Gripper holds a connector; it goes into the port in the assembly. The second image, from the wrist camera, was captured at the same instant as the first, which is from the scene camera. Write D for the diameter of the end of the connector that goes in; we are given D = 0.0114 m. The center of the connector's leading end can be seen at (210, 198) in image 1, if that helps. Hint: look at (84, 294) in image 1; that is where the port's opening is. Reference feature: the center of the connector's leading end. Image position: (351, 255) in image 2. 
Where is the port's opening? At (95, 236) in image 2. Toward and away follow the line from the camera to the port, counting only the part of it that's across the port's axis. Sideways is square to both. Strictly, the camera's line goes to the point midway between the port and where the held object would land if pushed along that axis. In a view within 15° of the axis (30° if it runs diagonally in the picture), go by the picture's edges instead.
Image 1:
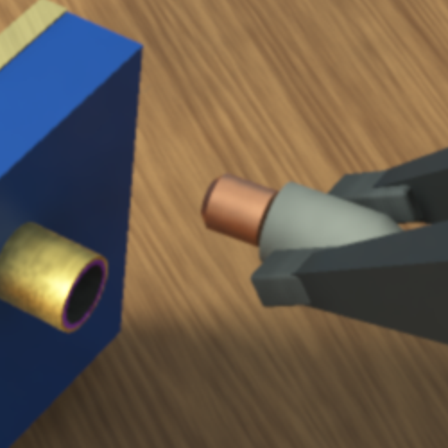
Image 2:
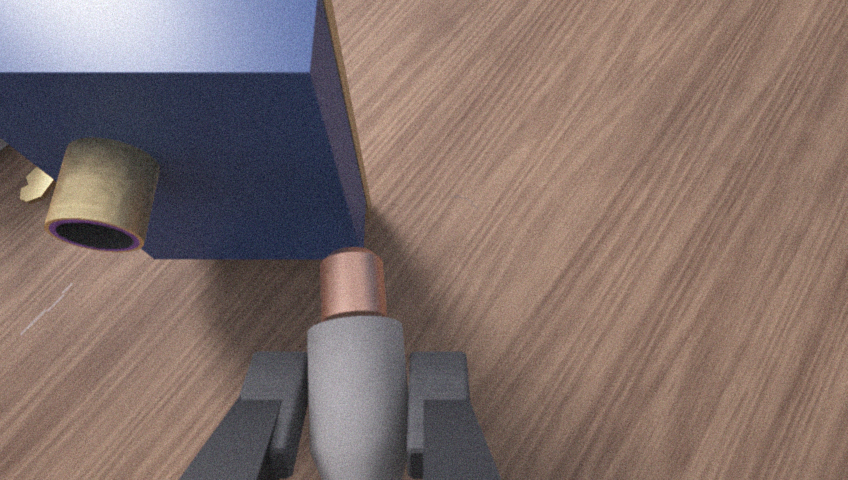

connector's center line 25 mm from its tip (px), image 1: (331, 241)
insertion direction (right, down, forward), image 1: [-0.80, -0.41, 0.43]
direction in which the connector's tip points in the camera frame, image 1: [-0.86, -0.34, 0.38]
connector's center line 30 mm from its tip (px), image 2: (360, 426)
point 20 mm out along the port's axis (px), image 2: (66, 353)
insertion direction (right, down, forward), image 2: [0.00, -0.92, 0.39]
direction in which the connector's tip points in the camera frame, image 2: [-0.11, -0.91, 0.40]
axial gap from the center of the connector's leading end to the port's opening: 0.6 mm
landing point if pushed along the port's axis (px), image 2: (351, 252)
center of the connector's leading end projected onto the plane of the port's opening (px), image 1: (207, 197)

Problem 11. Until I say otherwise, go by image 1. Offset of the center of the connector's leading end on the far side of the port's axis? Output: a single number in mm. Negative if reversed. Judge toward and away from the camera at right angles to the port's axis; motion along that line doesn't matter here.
+34.9

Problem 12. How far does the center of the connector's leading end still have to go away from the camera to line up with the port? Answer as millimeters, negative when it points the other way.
-34.9

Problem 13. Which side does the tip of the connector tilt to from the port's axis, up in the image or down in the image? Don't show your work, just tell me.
down

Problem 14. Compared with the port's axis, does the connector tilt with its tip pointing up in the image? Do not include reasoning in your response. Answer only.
no

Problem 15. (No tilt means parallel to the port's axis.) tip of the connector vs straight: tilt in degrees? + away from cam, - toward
-3°

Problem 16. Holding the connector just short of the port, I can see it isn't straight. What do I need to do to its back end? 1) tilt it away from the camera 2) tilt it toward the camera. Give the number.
2

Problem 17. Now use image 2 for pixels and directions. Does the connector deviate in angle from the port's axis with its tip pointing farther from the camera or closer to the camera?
farther

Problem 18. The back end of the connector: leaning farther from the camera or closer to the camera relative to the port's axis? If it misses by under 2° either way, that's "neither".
closer

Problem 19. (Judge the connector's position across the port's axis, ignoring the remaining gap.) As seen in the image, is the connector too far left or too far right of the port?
Too far right

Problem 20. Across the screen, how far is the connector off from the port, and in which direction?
42.7 mm to the right
